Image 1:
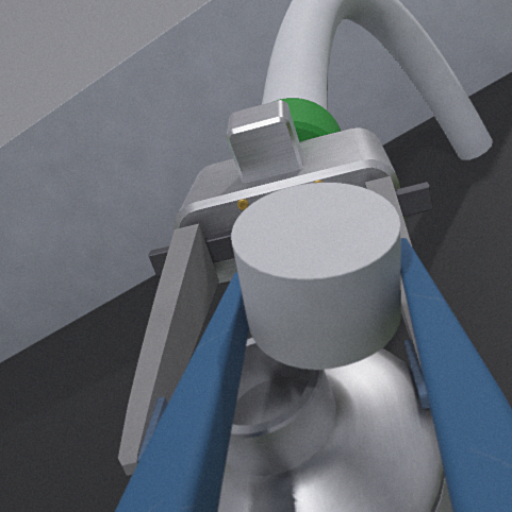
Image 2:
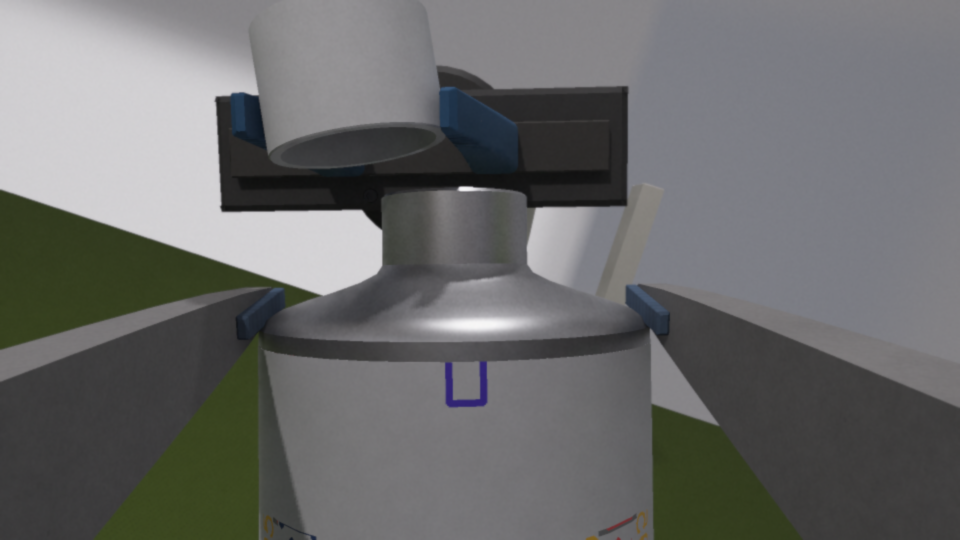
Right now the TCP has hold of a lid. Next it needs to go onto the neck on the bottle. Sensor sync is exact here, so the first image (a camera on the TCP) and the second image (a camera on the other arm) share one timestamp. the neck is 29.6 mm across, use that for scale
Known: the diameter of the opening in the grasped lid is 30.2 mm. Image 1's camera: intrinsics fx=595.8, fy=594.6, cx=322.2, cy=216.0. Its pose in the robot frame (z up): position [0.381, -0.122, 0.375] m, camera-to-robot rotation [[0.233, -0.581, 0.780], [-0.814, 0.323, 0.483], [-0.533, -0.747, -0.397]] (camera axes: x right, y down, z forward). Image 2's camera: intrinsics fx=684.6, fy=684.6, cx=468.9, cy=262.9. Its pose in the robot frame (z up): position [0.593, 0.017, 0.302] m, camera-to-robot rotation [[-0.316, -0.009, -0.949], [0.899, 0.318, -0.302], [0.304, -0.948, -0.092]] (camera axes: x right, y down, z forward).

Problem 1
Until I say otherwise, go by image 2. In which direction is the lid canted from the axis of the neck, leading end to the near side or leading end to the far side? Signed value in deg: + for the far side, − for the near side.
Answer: -1

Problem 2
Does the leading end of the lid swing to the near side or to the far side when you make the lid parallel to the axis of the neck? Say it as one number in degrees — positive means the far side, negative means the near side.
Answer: +1

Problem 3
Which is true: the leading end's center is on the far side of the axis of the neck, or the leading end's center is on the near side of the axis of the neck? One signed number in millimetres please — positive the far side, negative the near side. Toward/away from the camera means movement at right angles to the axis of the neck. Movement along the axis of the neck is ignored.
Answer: -5.7

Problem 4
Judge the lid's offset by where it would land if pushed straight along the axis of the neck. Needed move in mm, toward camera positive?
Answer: -5.7 mm

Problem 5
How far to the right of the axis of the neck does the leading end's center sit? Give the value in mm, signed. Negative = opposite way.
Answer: -18.7

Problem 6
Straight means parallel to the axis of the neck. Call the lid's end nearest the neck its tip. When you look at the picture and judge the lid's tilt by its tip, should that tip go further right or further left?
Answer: The tip should go further left.

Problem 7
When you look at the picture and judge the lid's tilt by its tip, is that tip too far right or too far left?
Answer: The tip is too far right.
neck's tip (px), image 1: [258, 379]
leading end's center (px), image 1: [324, 312]
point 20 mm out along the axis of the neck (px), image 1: [230, 316]
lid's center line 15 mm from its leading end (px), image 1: [319, 260]
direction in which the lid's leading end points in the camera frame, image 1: [0.08, 0.83, 0.55]
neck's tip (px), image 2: [454, 196]
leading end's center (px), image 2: [359, 148]
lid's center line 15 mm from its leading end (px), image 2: [347, 73]
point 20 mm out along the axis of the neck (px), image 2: [453, 98]
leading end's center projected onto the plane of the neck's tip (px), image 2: [360, 192]
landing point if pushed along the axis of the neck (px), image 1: [333, 338]
